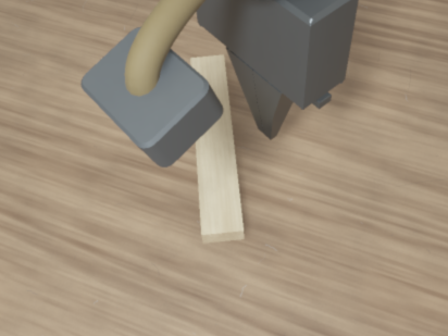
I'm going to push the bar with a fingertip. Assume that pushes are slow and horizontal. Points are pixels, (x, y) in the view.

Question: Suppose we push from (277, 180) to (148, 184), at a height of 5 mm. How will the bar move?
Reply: It slides, and turns clockwise by about 45° (seen from above).

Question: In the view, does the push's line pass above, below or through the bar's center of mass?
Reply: Below it

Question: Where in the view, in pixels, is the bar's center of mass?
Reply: (214, 139)
